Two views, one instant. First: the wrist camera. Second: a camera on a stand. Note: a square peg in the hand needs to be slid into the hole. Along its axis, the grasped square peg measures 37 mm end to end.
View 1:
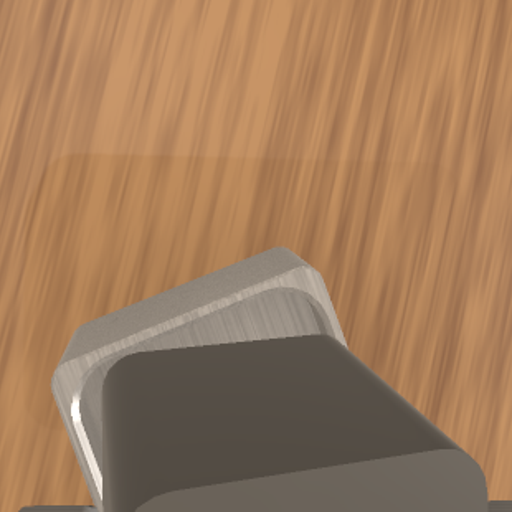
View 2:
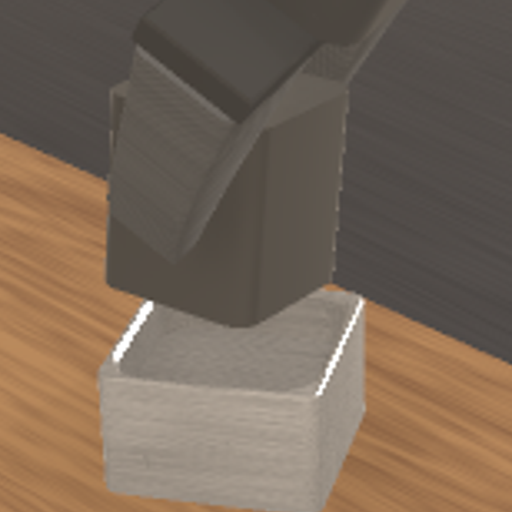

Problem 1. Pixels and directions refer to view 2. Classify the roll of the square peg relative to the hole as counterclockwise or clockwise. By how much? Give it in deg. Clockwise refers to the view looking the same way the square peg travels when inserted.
19° clockwise
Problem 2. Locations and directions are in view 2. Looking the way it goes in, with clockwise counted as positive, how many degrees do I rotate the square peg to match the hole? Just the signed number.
-19
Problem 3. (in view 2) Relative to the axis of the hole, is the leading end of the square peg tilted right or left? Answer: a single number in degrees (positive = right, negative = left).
-6
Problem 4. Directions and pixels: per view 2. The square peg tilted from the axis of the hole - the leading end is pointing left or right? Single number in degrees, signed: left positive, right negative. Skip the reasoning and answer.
6
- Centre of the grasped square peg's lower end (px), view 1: (232, 467)
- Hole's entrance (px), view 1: (234, 446)
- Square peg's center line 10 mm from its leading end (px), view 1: (248, 505)
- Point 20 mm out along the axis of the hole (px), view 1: (249, 509)
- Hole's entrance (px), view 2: (233, 333)
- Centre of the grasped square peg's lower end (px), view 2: (219, 279)
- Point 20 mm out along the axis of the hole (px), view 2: (229, 237)
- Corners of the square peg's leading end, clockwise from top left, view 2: (94, 282), (196, 230), (342, 276), (243, 332)
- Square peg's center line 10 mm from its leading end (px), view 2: (222, 229)
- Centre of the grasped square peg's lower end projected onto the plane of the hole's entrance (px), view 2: (221, 334)
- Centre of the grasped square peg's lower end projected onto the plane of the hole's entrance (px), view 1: (225, 435)
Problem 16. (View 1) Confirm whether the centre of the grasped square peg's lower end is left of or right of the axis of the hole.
Left
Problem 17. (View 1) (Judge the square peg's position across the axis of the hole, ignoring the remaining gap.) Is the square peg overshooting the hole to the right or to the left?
left
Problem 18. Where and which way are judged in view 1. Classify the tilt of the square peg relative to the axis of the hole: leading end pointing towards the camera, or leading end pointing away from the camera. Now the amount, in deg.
4° towards
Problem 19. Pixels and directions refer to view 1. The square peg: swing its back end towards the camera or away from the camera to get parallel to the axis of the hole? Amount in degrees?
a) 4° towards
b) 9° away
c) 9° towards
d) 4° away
a
